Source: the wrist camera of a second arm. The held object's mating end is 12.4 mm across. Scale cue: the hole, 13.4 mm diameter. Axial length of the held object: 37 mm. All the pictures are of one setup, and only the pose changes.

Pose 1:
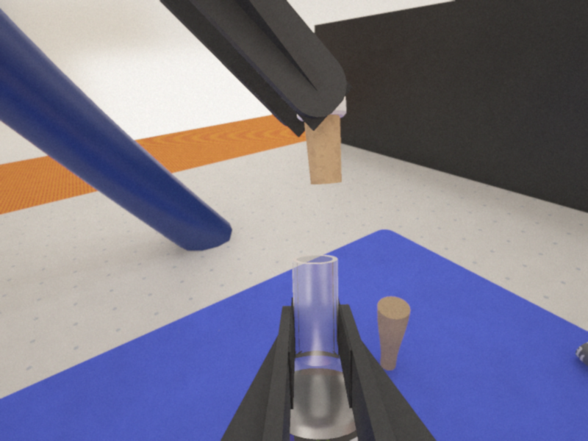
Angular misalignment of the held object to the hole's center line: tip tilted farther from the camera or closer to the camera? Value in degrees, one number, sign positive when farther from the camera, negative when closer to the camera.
4.8
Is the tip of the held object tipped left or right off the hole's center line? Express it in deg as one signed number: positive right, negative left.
2.9
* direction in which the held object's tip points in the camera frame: [0.08, 0.98, 0.16]

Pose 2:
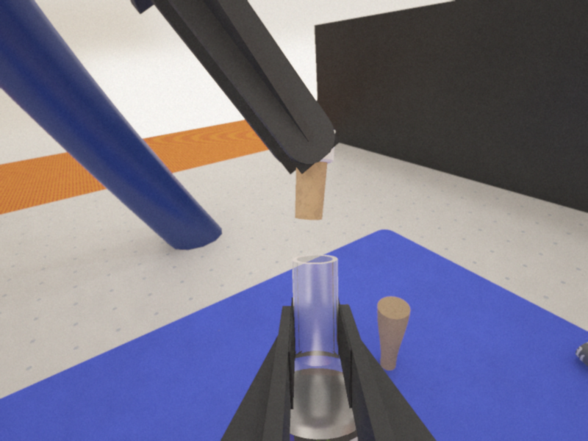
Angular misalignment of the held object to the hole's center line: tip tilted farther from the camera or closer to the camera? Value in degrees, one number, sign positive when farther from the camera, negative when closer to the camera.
2.1
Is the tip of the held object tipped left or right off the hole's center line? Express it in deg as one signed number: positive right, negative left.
-4.6
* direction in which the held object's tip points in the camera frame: [-0.05, 0.99, 0.12]

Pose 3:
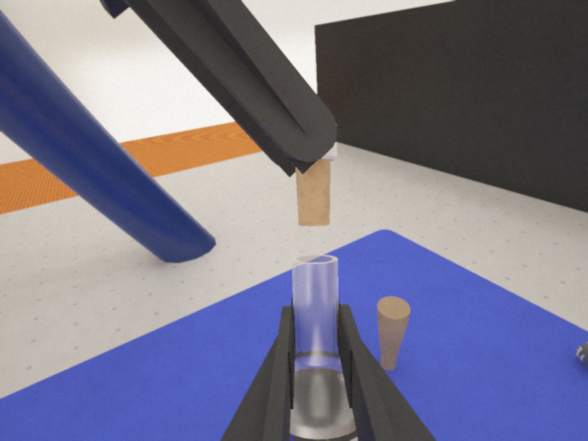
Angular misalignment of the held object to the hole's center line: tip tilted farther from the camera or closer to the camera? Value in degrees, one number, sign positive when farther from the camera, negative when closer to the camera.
0.0
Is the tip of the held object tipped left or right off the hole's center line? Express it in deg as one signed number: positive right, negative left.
0.0
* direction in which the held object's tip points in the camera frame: [0.03, 1.00, 0.08]
